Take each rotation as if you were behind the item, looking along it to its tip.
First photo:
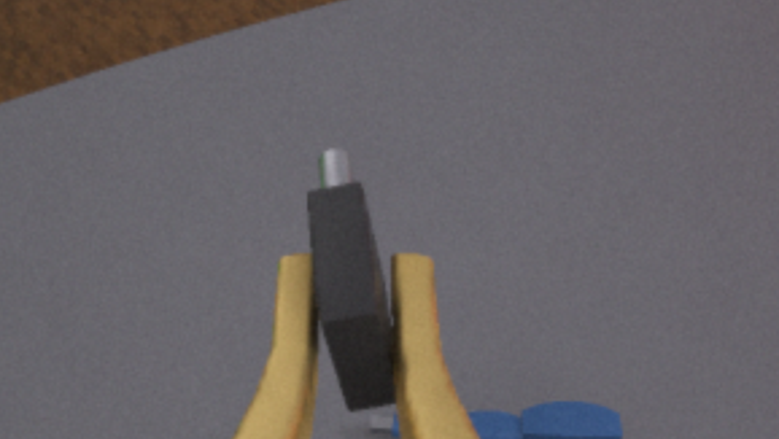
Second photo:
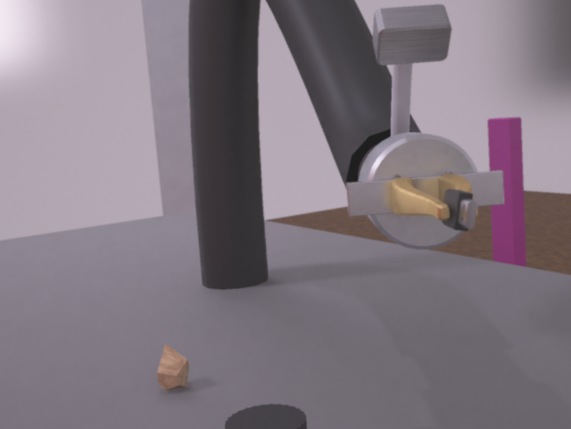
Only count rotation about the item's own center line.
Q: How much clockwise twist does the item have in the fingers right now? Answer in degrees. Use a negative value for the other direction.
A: -10.7
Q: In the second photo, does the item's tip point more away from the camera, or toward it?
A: toward
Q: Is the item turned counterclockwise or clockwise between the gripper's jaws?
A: counterclockwise
